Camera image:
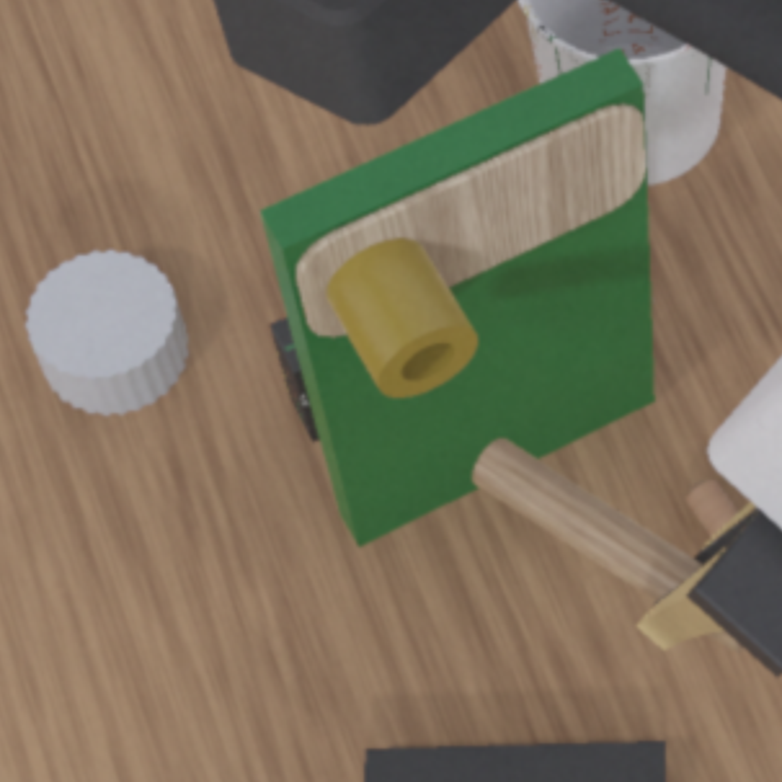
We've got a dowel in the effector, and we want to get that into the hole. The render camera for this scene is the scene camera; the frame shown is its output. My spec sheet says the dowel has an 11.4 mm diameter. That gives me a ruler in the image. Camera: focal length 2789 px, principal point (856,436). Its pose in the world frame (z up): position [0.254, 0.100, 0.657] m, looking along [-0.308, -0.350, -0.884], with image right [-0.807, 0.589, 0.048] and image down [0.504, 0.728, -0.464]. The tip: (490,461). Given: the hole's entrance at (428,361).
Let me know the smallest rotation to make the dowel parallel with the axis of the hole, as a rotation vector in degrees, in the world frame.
[-6, 1, -23]
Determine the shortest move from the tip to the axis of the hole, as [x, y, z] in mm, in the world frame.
[0.0, 0.0, -2.6]
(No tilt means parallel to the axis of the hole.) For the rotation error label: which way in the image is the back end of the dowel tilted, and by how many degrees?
Right, 24°
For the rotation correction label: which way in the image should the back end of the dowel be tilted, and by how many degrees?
Left, 24°
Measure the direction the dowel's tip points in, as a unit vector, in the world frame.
[0.31, -0.95, -0.10]
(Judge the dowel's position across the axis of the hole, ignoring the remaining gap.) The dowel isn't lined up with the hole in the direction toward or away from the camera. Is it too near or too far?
Too near
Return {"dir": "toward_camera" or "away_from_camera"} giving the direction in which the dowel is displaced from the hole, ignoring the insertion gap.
{"dir": "toward_camera"}
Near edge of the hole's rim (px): (420,349)
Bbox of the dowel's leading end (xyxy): [472, 438, 508, 485]
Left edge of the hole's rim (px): (402,376)
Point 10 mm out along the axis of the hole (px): (449,397)
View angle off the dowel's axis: 65 deg
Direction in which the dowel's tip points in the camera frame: [-0.81, -0.49, 0.32]
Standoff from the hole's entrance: 29 mm
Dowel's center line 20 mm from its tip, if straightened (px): (534,535)
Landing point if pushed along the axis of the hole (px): (427,355)
